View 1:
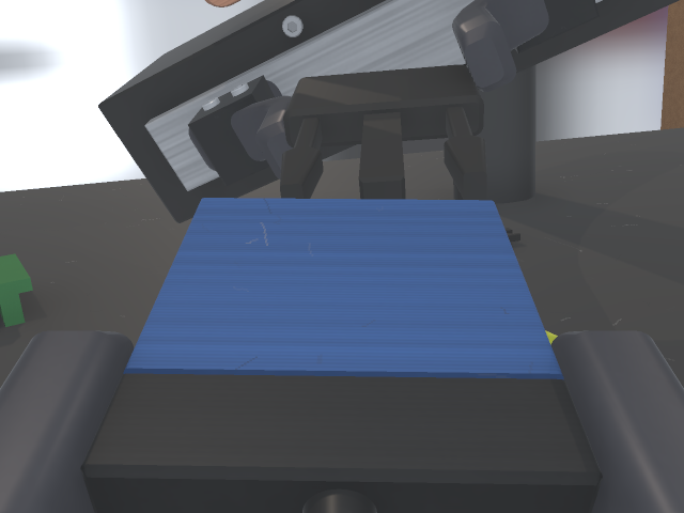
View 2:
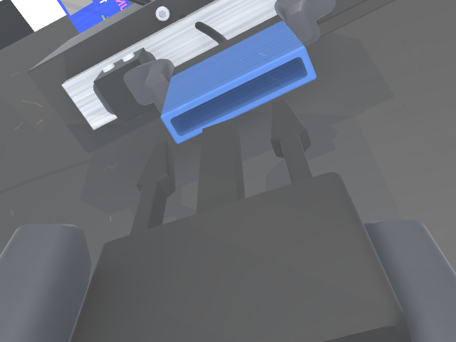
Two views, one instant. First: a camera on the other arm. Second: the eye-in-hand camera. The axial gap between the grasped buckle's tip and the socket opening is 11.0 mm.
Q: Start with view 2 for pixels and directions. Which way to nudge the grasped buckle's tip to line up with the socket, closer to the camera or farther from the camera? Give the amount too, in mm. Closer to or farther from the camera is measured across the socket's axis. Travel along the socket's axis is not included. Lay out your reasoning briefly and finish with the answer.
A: View 2: tip at [221, 131], socket at [237, 98]
View 1: tip at [382, 192], socket at [347, 226]
Let g be the gap along the axis, d the offset away from view 2's camera, and s the offset to the right in view 2
s ≈ -4.0 mm
In view 2 it looks 5.9 mm out along the axis: 0.34 g + 0.94 d + 0.06 s = 5.9
In view 1 it looks 4.6 mm out along the axis: 0.49 g - 0.81 d - 0.32 s = 4.6
Solving: g = 11.0 mm, d = 2.6 mm
Answer: closer, 2.6 mm
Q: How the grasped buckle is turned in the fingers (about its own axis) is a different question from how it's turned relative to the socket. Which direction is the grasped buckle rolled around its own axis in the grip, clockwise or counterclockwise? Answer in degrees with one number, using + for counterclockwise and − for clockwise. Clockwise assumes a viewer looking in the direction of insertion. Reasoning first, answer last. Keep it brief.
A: Across its tip, its midline runs from [157, 153] to [289, 108]
Square in the fingers, that would run from [150, 132] to [291, 131]
So it's rolled about 21° counterclockwise
Answer: 21
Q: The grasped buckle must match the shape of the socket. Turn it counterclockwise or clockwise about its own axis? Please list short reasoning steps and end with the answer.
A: Across its tip, its midline runs from [157, 153] to [289, 108]
Matched to the socket, that would run from [160, 159] to [286, 102]
So it's rolled about 6° clockwise
Answer: counterclockwise
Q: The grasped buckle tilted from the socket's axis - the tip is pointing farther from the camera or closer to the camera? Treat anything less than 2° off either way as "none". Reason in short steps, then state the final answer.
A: If it were straight, the grasped buckle would be seen about 24° from end-on
It's seen about 27° from end-on
Its tail end leans 27 - 24 = 3° farther from the camera, so its tip points closer to the camera
Answer: closer
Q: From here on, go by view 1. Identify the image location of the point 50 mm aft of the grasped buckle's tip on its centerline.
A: [382, 90]
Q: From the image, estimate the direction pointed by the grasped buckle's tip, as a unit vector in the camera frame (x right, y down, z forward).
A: [-0.06, 0.50, -0.86]
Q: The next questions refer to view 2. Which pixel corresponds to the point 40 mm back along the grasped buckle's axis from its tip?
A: [222, 285]
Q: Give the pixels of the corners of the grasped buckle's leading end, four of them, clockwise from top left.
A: [152, 145], [285, 98], [292, 117], [161, 162]
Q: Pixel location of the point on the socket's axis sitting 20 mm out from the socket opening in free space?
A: [243, 136]
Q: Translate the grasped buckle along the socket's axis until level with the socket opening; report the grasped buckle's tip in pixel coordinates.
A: [220, 111]
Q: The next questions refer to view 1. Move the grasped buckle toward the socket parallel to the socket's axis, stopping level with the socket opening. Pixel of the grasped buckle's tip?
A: [385, 233]
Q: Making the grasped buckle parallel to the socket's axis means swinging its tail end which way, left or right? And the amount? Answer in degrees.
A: left, 2°
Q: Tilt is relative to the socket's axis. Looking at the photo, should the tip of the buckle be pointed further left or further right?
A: It should be pointed further right.
